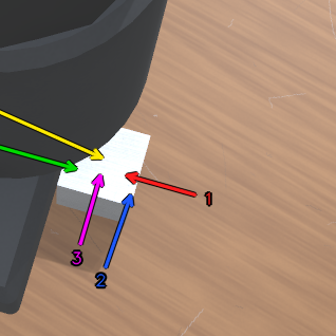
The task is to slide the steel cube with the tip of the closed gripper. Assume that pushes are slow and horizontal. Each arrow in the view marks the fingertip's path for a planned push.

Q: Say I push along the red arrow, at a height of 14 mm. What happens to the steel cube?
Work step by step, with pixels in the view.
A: The push goes from [194, 194] to [127, 175].
In the view, it goes mostly left.
The center of mass is at [102, 170].
The push's line passes through the center of mass.
Pushing left, through the center of mass, slides it with almost no turn.
Answer: It slides along with almost no turn.
